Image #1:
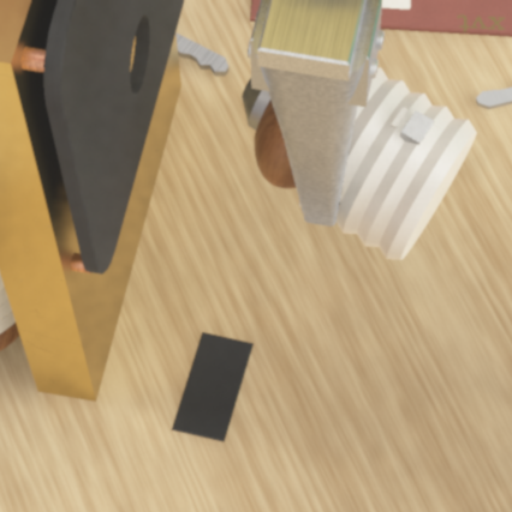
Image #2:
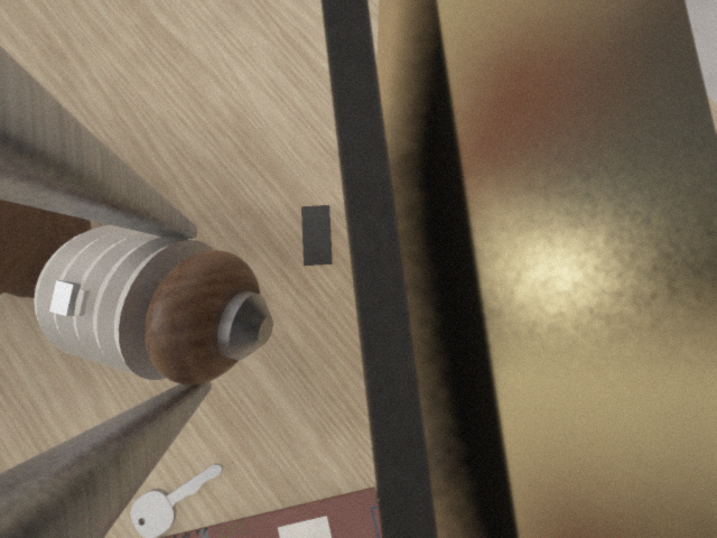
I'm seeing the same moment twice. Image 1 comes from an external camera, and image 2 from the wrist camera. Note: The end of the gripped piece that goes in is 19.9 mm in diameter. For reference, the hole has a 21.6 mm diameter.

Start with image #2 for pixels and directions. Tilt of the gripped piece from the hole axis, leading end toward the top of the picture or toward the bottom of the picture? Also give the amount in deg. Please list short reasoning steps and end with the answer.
Leading end at (266,330)
50 mm back along its center line: (128,294)
If it were straight, that would be at (100,349)
The difference has a component of 53.4 px toward the top of the picture
At about 3.23 px/mm, that's 53.4 / 3.23 = 16.5 mm
Its tail end leans asin(16.5 / 50) = 19° that way, so its leading end points toward the bottom of the picture
=> 19° down
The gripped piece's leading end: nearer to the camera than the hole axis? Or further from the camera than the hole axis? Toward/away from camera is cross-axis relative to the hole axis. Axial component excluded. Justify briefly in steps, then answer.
Image #2: leading end at (266,330), hole at (368,320)
Image #1: leading end at (249,84), hole at (140,55)
Let g be the gap along the axis, d the offset away from image #2's camera, and s the offset downward in image #2
s ≈ -0.4 mm
In image #2 it looks 30.0 mm out along the axis: 1.0 g - 0.01 d = 30.0
In image #1 it looks 3.0 mm across the axis (down is positive): 0.55 d - 0.84 s = 3.0
Solving: g = 30.0 mm, d = 4.8 mm
=> further
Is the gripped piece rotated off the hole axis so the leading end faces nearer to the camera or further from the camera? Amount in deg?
9° nearer
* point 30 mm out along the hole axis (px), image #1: (249,73)
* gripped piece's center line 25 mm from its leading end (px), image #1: (328,131)
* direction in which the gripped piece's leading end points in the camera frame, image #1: [-0.86, -0.51, 0.02]
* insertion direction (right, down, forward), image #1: [-0.99, -0.17, 0.03]
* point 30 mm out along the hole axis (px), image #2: (261,332)
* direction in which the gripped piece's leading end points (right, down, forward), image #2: [0.96, 0.19, -0.22]
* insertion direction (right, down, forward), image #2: [0.99, -0.12, -0.03]
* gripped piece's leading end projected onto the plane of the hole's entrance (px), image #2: (368,319)
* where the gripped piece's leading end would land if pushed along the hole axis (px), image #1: (141,66)
